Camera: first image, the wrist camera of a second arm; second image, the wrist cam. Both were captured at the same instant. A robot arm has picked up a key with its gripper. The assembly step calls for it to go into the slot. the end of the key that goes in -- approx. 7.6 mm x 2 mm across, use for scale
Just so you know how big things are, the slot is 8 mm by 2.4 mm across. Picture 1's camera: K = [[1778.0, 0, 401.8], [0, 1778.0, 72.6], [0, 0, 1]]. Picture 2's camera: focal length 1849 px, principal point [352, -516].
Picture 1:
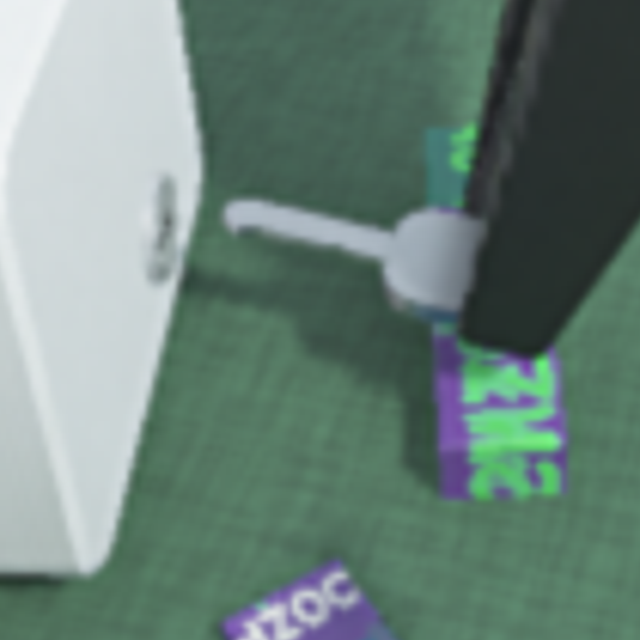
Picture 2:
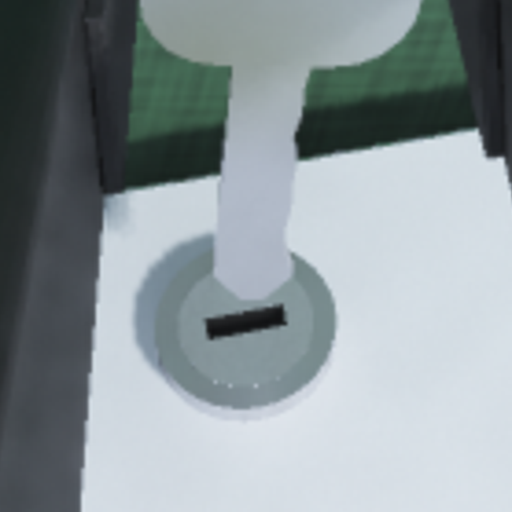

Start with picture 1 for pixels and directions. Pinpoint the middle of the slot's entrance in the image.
[166, 227]

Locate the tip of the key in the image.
[225, 212]

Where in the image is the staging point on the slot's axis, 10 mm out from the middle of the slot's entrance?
[226, 228]

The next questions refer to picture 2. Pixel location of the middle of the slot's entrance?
[245, 322]

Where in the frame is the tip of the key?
[251, 291]

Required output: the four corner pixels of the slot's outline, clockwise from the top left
[204, 319], [283, 304], [287, 325], [208, 340]

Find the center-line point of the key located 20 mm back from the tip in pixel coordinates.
[267, 124]

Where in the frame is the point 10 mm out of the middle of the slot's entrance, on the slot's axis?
[242, 261]

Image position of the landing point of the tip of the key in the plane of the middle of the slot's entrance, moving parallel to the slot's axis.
[254, 354]

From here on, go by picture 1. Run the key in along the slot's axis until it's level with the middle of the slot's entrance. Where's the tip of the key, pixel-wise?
[163, 212]

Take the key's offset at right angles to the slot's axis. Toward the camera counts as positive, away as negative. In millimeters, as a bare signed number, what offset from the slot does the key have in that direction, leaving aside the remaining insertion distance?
3

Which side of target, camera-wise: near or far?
Near.

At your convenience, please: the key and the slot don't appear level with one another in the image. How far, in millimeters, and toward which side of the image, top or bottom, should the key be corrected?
Toward the bottom, 2 mm

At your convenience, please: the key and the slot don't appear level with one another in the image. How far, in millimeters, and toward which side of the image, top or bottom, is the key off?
Toward the top, 2 mm

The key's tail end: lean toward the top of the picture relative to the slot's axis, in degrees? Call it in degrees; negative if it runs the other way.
-13.0

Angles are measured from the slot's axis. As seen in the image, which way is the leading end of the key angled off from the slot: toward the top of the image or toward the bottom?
top

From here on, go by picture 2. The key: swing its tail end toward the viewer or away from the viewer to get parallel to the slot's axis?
Toward

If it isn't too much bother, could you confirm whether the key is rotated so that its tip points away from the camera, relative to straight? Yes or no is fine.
No
